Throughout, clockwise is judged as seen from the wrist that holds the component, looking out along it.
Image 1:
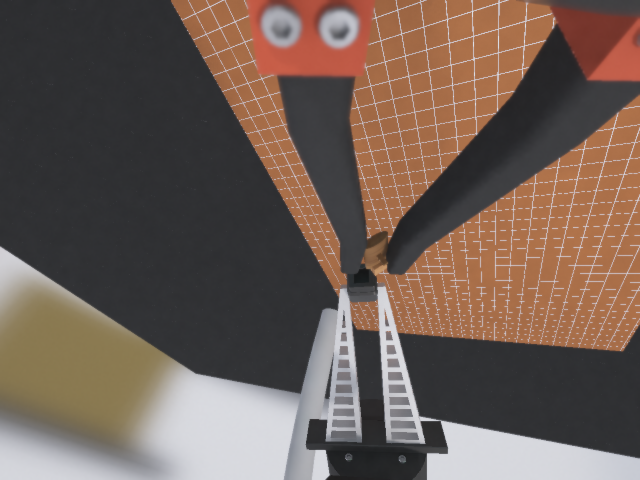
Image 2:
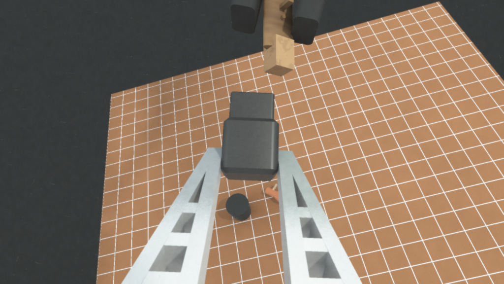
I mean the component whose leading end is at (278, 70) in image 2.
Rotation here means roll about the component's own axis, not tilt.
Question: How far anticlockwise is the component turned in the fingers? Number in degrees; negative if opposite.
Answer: 32
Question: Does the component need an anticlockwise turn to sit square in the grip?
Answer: no
